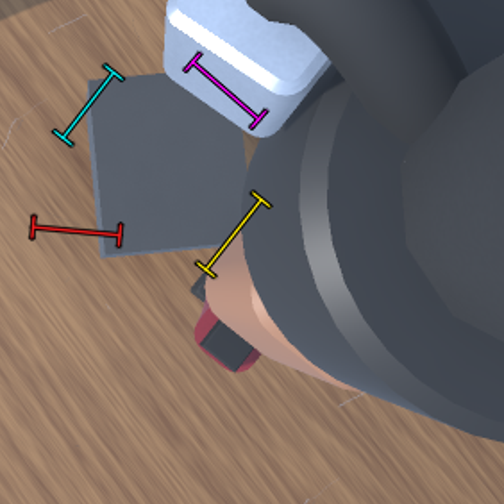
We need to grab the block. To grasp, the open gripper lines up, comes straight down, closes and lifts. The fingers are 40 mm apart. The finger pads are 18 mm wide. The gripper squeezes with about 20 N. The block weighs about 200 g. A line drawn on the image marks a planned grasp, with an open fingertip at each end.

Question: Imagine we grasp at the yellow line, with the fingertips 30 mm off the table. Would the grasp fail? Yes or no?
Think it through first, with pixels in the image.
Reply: Open fingertips: (205, 269) and (261, 199)
Way in: clear.
The fingers overlap it by 18 mm from their tips.
They meet a corner or a slope.
That's too steep for friction to hold.
Answer: Yes
